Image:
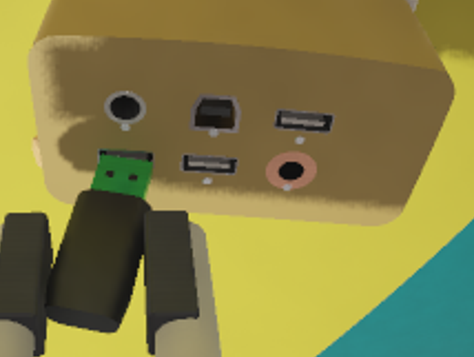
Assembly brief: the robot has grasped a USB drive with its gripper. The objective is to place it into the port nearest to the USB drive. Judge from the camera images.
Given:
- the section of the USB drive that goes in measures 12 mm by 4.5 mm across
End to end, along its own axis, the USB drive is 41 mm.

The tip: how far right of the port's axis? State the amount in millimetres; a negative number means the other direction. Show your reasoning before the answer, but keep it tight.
Tip at (127, 163), port at (125, 158)
Gap along the axis ≈ 1.0 mm
Pushed straight in, it lands at (127, 160)
Its miss has a component of 2.1 px right
Scale that way ≈ 4.33 px/mm
Offset = 2.1 / 4.33 = 0.5 mm
Answer: +0.5
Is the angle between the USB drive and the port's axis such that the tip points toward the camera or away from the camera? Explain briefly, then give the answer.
If it were straight, the USB drive would be seen about 44° from end-on
It's seen about 49° from end-on
Its rear end leans 49 - 44 = 5° away from the camera, so its tip points toward the camera
Answer: toward
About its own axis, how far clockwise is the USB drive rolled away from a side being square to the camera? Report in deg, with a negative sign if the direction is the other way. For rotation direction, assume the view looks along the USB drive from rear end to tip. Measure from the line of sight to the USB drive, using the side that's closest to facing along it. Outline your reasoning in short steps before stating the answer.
Across its tip, its midline runs from (101, 160) to (152, 167)
Square to the camera, that would run from (102, 156) to (152, 171)
So it's rolled about 12° counterclockwise
Answer: -12
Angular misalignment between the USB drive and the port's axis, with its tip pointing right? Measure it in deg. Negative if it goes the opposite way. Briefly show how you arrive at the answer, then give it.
Tip at (127, 163)
30 mm back along its center line: (94, 272)
If it were straight, that would be at (113, 269)
The difference has a component of 18.0 px left
At about 5.04 px/mm, that's 18.0 / 5.04 = 3.6 mm
Its rear end leans asin(3.6 / 30) = 7° that way, so its tip points right
Answer: +7
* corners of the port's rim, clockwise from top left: (98, 149), (152, 152), (152, 168), (99, 164)
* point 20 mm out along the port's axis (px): (116, 224)
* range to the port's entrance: 13.5 cm
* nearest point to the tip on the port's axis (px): (125, 161)
